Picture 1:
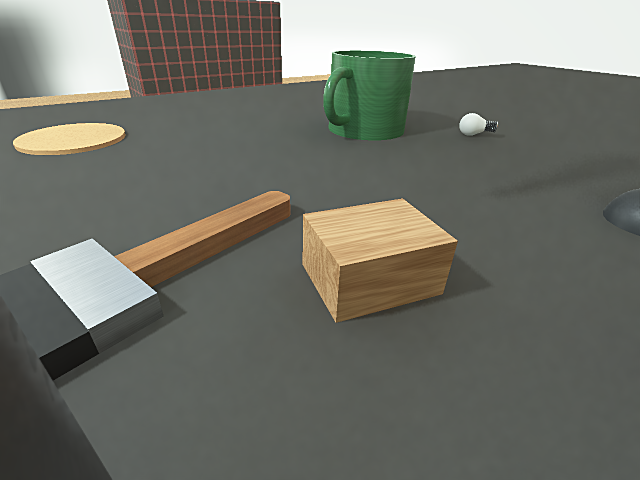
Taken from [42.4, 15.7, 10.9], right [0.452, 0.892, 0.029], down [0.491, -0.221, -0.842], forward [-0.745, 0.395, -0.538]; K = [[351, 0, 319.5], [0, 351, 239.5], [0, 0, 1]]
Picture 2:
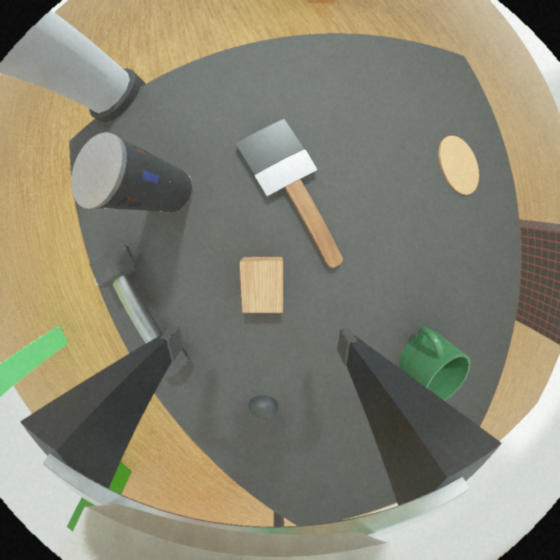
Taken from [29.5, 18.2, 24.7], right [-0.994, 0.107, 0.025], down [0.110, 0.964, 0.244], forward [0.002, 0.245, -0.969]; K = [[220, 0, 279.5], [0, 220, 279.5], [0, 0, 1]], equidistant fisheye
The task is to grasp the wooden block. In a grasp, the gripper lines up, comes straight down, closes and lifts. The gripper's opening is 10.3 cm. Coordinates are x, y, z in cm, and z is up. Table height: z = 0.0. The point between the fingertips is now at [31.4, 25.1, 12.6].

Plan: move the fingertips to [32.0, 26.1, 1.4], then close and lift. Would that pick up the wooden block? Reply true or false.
true

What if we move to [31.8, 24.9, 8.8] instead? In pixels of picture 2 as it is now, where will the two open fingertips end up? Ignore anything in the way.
[193, 313] and [320, 314]

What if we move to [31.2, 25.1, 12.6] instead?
[184, 337] and [341, 339]

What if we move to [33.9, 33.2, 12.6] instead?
[186, 417] and [306, 424]

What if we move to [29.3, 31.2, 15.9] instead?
[222, 436] and [374, 429]
